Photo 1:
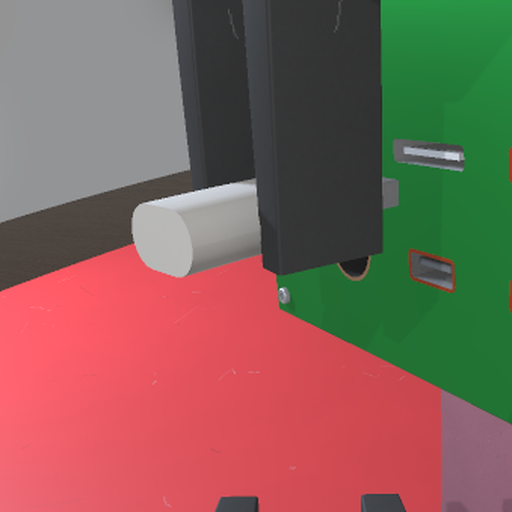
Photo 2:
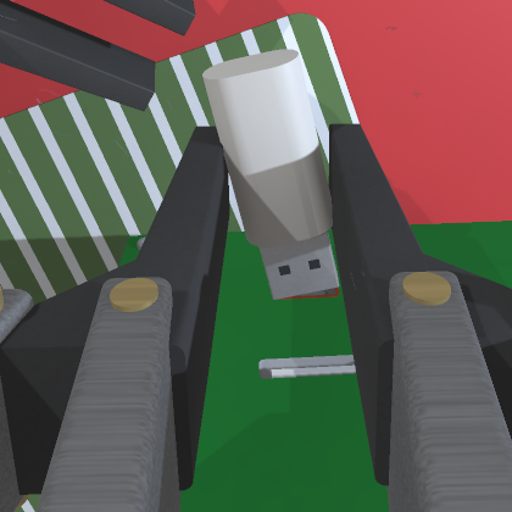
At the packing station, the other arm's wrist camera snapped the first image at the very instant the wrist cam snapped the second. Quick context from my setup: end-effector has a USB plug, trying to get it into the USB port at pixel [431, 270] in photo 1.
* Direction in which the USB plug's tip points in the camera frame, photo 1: [0.73, -0.34, 0.59]

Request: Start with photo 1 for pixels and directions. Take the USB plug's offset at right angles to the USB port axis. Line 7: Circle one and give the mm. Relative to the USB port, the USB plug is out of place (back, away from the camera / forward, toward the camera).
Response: Forward, toward the camera, 6 mm
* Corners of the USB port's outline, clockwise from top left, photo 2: (275, 282), (332, 280), (336, 294), (276, 297)
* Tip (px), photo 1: (373, 188)
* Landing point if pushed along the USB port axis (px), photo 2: (305, 348)
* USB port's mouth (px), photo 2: (305, 288)
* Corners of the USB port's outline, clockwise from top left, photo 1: (410, 251), (452, 263), (452, 290), (411, 276)

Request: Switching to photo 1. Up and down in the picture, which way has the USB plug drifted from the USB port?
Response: Up
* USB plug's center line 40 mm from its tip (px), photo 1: (177, 235)
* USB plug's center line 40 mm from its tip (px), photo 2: (254, 80)
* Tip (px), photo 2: (305, 286)
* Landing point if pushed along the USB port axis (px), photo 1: (433, 179)

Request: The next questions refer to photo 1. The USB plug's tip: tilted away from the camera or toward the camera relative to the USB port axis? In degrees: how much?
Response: Away, 12°

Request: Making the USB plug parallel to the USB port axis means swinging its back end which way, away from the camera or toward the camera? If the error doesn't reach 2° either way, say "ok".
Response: Away
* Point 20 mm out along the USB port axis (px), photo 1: (342, 291)

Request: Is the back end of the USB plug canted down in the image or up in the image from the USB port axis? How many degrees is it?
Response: Down, 3°

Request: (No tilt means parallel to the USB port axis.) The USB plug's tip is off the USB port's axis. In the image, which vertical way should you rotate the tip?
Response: Down

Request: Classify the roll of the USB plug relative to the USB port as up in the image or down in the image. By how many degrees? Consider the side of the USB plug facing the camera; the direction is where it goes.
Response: Down, 2°

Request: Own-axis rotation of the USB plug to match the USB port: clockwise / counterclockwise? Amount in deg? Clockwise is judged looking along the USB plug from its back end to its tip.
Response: Counterclockwise, 2°
